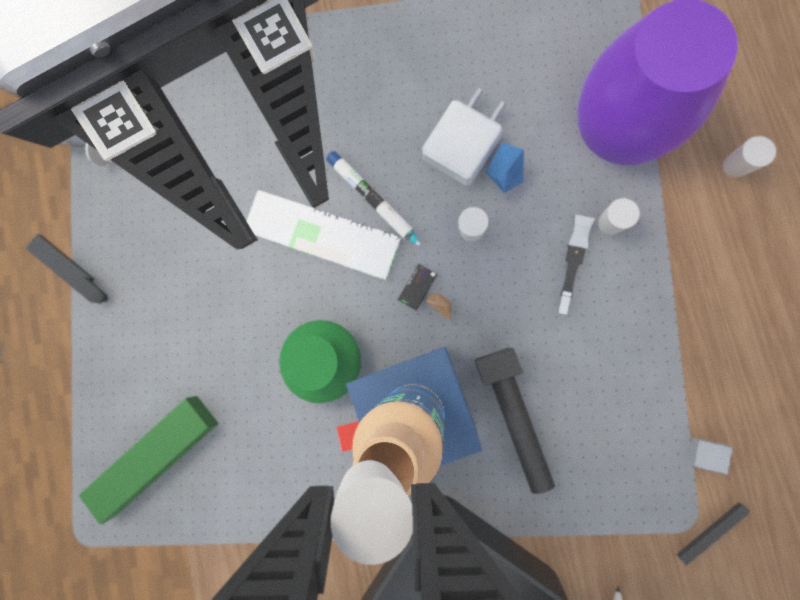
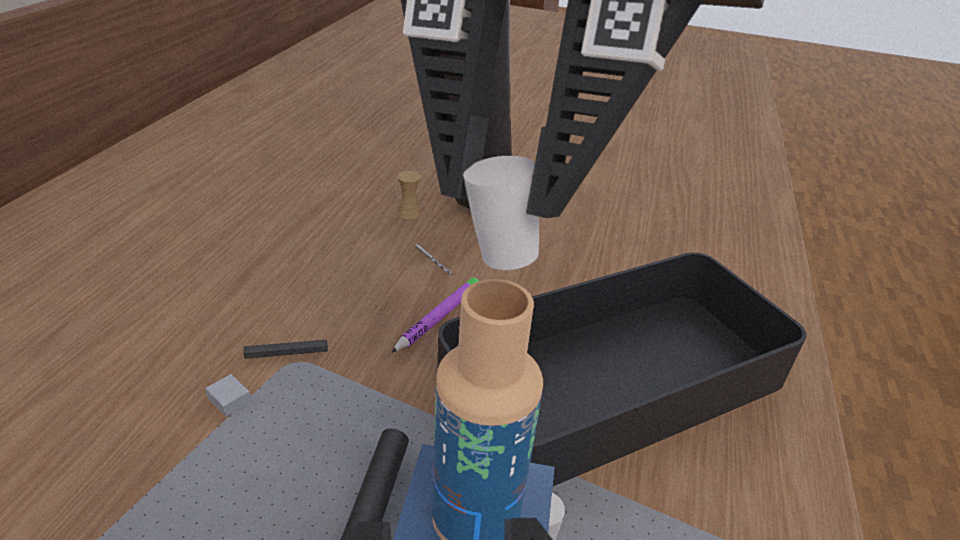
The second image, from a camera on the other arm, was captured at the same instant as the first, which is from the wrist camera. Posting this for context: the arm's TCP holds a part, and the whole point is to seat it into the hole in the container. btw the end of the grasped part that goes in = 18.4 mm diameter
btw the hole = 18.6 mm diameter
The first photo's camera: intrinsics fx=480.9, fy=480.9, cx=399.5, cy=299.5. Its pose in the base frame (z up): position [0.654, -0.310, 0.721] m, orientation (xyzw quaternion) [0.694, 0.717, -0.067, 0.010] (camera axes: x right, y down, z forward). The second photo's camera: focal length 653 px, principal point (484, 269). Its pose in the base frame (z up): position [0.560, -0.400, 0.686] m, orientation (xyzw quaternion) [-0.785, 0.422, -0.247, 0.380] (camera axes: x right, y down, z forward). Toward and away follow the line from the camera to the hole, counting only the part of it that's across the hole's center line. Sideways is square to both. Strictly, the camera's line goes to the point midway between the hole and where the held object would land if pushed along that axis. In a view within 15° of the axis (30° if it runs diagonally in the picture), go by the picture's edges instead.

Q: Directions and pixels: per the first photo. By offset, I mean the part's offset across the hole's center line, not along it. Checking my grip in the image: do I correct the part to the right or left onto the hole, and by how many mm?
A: Right, 1.9 mm

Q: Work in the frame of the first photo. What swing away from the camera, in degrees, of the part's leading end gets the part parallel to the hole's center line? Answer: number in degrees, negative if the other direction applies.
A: -7

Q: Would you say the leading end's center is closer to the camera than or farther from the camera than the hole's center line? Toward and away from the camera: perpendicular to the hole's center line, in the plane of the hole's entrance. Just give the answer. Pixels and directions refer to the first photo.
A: Farther

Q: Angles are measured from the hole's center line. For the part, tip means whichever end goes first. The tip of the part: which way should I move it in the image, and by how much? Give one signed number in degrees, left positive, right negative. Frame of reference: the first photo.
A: -10°

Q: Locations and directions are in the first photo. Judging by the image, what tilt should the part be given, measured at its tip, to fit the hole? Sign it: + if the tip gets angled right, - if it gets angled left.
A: 10°
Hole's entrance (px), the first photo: (385, 471)
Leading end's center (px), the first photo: (368, 489)
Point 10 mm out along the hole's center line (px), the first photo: (380, 480)
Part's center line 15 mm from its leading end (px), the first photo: (370, 505)
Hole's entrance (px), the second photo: (497, 299)
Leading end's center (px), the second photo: (510, 254)
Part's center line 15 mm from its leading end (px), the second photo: (504, 207)
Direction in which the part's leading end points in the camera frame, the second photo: [0.13, 0.84, 0.52]
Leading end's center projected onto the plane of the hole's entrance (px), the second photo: (505, 301)
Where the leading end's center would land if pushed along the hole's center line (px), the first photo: (377, 472)

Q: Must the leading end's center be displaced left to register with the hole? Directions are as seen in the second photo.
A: Yes

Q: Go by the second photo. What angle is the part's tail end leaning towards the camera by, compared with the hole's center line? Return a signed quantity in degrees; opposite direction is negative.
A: -4

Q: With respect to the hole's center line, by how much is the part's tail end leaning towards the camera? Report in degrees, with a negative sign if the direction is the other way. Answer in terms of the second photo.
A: -4
